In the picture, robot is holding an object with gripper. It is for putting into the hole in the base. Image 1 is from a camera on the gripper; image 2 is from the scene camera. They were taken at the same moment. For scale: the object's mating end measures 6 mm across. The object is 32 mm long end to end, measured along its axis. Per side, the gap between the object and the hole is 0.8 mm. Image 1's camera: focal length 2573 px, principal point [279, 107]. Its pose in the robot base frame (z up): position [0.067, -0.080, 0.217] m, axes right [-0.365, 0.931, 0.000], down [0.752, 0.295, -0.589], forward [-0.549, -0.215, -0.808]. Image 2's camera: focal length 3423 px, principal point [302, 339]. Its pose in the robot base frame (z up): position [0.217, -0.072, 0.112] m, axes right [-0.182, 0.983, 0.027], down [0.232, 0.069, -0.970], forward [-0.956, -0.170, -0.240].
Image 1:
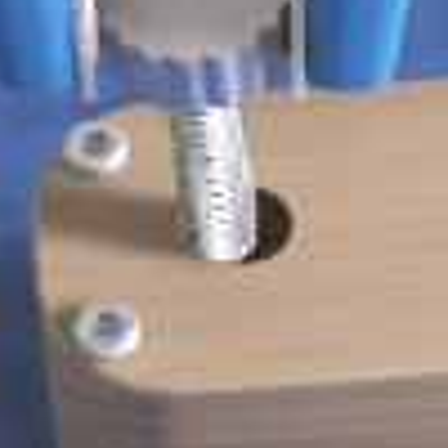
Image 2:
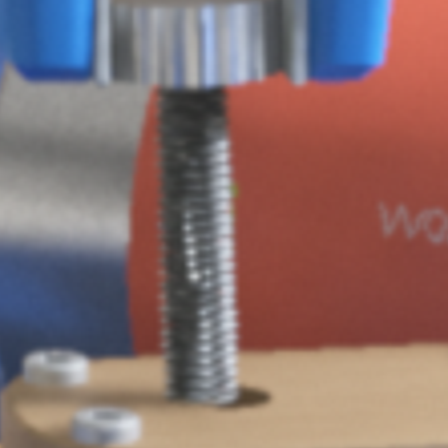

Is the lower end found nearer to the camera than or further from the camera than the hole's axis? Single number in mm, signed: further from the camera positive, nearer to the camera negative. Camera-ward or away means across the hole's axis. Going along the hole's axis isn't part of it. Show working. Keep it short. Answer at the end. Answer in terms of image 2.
Image 2: lower end at [200, 397], hole at [224, 396]
Image 1: lower end at [220, 234], hole at [246, 224]
Let g be the gap along the axis, d the offset away from image 2's camera, and s the offset to the right in image 2
s ≈ -1.9 mm
In image 2 it looks -0.1 mm out along the axis: 0.97 g + 0.26 d = -0.1
In image 1 it looks -0.8 mm out along the axis: 0.55 g + 0.82 d - 0.16 s = -0.8
Solving: g = 0.3 mm, d = -1.6 mm
Answer: -1.6
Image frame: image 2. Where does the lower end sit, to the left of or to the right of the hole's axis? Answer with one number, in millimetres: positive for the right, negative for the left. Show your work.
Lower end at [200, 397], hole at [224, 396]
Gap along the axis ≈ 0.3 mm
Pushed straight in, it lands at [200, 400]
Its miss has a component of 24.3 px to the left
Scale that way ≈ 12.66 px/mm
Offset = 24.3 / 12.66 = 1.9 mm
Answer: -1.9
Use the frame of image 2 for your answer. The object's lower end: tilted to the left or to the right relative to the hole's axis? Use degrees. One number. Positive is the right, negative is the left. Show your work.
Lower end at [200, 397]
30 mm back along its center line: [189, 18]
If it were straight, that would be at [207, 19]
The difference has a component of 18.5 px to the left
At about 13.05 px/mm, that's 18.5 / 13.05 = 1.4 mm
Its rear end leans asin(1.4 / 30) = 3° that way, so its lower end points to the right
Answer: +3
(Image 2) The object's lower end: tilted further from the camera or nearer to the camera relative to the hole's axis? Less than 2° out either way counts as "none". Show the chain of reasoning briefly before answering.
If it were straight, the object would be seen about 75° from end-on
It's seen about 76° from end-on
Its rear end leans 76 - 75 = 1° further from the camera, so its lower end points nearer to the camera
Answer: none
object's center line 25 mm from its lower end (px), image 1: [198, 42]
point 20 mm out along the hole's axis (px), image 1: [244, 77]
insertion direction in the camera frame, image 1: [0.00, 0.59, 0.81]
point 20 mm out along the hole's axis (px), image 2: [230, 148]
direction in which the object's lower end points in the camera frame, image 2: [0.02, 0.97, 0.23]
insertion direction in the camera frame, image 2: [-0.03, 0.97, 0.24]
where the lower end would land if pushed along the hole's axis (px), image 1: [220, 236]
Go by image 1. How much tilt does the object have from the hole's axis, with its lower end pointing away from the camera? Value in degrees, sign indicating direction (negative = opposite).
-1
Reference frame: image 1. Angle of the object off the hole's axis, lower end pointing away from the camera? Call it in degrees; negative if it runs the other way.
-1
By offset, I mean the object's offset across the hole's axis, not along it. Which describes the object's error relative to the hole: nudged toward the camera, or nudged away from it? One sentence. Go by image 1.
It's nudged toward the camera.
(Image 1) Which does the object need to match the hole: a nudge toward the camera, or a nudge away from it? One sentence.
It needs a nudge away from the camera.
